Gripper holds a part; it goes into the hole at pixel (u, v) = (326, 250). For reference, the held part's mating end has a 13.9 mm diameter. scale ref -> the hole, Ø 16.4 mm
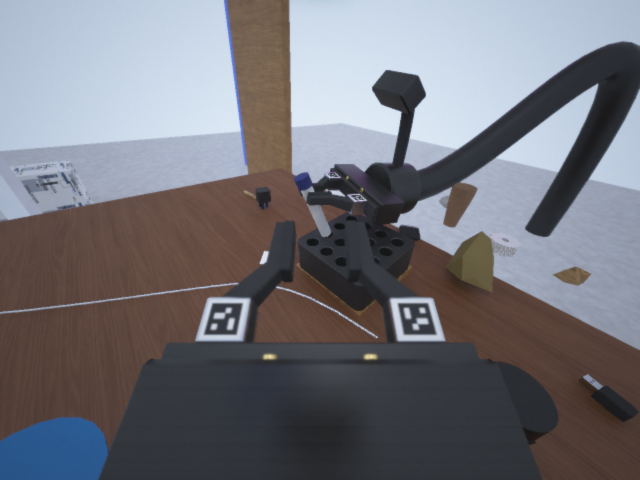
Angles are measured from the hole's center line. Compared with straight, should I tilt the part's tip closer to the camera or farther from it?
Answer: Closer to the camera.
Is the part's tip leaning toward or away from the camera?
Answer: It's leaning away from the camera.
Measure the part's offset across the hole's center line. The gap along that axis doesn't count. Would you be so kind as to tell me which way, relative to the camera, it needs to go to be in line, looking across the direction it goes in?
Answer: Toward the camera
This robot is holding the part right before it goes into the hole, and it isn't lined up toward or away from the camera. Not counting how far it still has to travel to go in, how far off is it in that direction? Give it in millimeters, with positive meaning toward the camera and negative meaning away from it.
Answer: -23.4 mm
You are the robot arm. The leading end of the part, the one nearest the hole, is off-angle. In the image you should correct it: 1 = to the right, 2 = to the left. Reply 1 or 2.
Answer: 2
